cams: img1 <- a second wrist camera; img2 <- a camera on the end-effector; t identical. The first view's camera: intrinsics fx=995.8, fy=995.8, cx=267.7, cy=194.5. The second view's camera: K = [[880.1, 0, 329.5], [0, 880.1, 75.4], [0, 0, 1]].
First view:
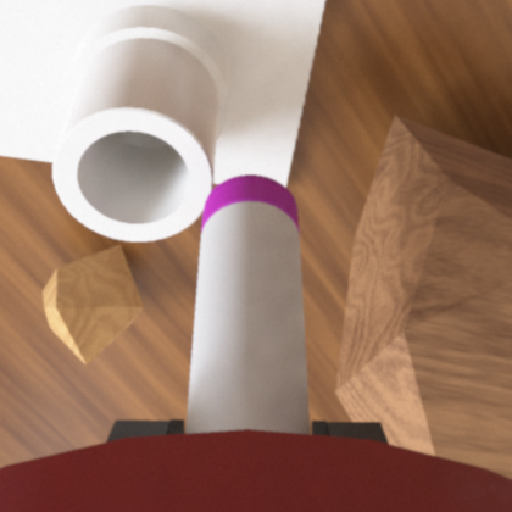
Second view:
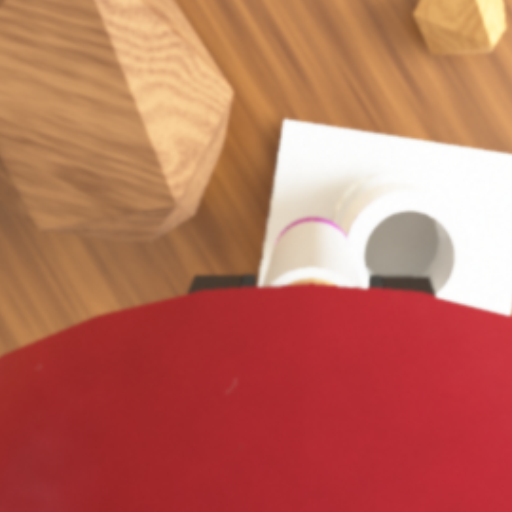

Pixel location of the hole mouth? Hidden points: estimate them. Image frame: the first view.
(133, 179)
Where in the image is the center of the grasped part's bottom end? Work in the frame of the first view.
(250, 210)
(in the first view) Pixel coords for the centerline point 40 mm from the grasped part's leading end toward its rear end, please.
(248, 384)
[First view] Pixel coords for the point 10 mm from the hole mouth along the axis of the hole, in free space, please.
(127, 213)
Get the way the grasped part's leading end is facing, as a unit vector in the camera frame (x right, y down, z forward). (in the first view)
[-0.01, -0.57, 0.82]
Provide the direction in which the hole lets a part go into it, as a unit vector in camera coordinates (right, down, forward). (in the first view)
[-0.01, -0.57, 0.82]
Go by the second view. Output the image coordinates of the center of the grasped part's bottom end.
(312, 256)
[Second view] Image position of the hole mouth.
(409, 256)
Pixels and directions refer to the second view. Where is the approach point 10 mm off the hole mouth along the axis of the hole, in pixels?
(415, 264)
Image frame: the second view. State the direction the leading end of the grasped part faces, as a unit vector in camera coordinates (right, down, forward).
[-0.02, 0.05, 1.00]
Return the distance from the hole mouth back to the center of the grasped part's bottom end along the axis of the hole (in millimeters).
7.4 mm
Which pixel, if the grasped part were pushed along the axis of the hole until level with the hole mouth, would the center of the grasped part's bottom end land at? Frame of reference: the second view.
(312, 250)
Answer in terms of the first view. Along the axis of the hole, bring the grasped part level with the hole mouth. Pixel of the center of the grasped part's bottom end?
(251, 185)
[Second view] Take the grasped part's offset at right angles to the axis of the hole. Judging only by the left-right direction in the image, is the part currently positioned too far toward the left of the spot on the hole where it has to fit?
Yes
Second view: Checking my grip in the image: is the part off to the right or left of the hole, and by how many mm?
Left, 20.2 mm
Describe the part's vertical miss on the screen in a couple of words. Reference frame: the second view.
Too far up
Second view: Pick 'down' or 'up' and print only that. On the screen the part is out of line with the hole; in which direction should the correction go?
down
